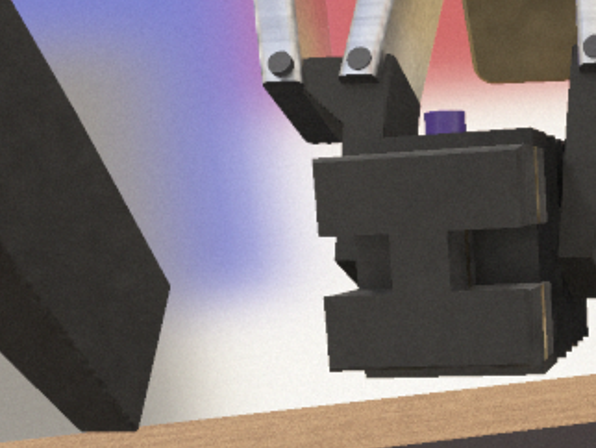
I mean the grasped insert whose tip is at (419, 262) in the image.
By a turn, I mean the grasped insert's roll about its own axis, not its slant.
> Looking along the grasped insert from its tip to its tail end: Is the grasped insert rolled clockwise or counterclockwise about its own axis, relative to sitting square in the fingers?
counterclockwise

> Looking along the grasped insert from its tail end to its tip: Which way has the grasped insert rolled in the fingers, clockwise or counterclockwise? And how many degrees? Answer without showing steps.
2 deg clockwise

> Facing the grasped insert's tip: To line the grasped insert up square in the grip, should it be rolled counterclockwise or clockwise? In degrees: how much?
2 deg clockwise

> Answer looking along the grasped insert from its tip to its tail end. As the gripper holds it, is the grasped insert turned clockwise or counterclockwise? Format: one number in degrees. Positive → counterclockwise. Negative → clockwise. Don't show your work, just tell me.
+2
